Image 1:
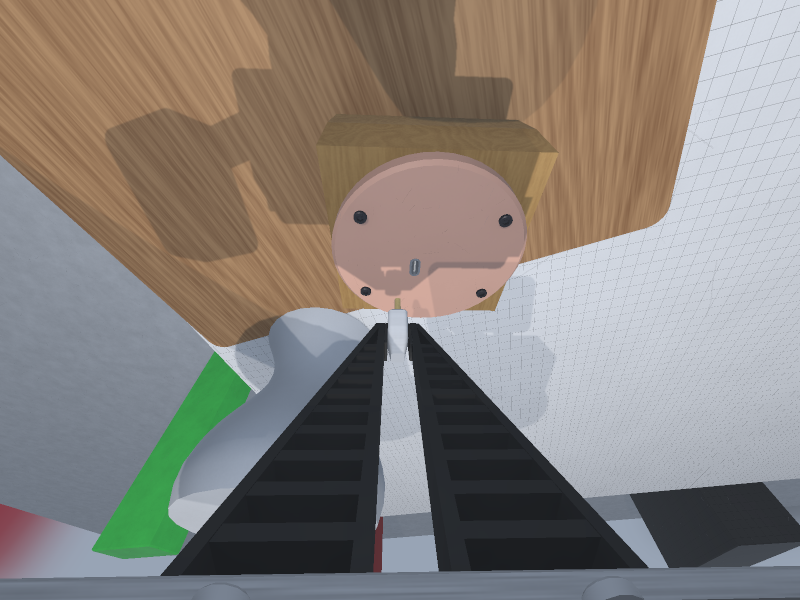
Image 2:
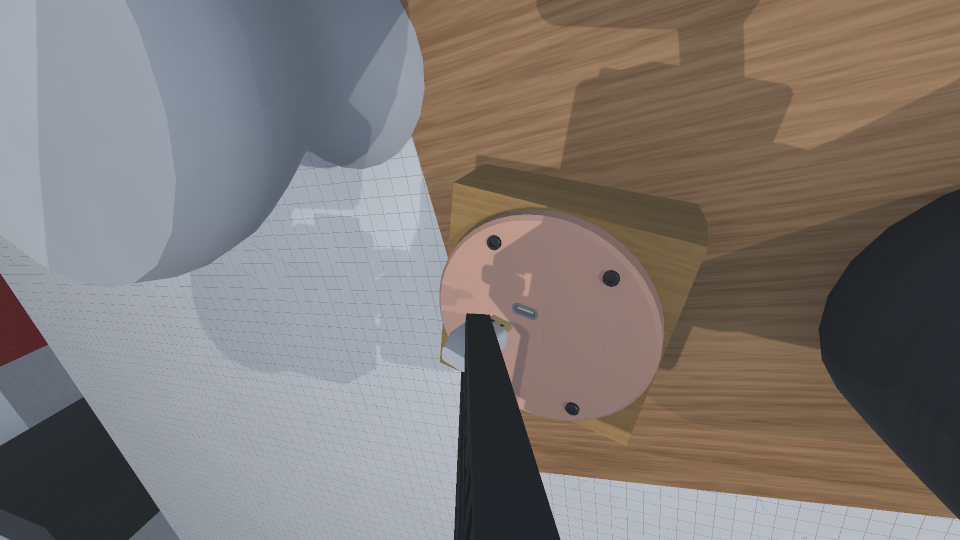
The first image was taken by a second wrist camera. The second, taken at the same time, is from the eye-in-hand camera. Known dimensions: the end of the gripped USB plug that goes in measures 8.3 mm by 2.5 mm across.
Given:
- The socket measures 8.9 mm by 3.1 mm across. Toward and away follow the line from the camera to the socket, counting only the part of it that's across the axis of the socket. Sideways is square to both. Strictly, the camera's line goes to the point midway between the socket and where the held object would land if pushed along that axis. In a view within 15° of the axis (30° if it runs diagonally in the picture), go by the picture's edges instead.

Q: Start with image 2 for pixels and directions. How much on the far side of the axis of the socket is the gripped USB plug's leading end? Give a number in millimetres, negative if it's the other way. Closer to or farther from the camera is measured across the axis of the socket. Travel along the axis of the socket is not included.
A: -7.5
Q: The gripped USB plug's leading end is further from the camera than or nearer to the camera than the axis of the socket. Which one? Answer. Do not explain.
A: nearer
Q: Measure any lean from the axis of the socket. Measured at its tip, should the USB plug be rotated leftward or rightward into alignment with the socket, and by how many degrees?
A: Leftward, 8°
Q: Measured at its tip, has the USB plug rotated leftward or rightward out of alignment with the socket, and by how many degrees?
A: Rightward, 8°
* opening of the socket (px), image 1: [414, 267]
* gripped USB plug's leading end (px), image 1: [397, 302]
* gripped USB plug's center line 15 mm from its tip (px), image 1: [397, 334]
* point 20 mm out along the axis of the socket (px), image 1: [416, 297]
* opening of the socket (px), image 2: [524, 311]
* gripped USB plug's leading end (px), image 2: [502, 321]
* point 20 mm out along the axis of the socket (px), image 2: [503, 338]
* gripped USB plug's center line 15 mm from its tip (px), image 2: [475, 342]
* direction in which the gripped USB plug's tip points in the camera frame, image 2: [0.59, -0.33, 0.74]
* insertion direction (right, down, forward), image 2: [0.45, -0.38, 0.81]
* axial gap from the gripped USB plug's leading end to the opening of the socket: 22.8 mm
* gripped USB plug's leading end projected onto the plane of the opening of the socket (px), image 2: [527, 292]
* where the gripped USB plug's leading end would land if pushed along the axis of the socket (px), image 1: [397, 267]
